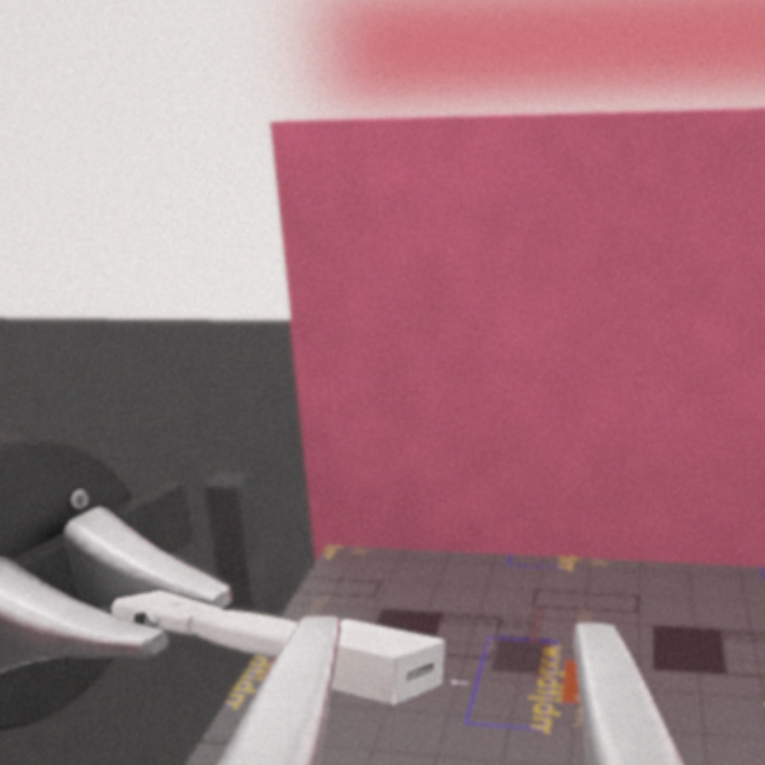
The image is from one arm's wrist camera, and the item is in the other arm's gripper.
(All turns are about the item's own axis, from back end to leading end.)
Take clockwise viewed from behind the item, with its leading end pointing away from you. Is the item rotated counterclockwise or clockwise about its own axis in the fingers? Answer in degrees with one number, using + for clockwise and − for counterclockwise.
-19
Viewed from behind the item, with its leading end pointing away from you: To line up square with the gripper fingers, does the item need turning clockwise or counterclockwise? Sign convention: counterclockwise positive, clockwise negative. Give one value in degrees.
-19
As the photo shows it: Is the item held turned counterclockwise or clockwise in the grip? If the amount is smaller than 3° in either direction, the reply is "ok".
Clockwise
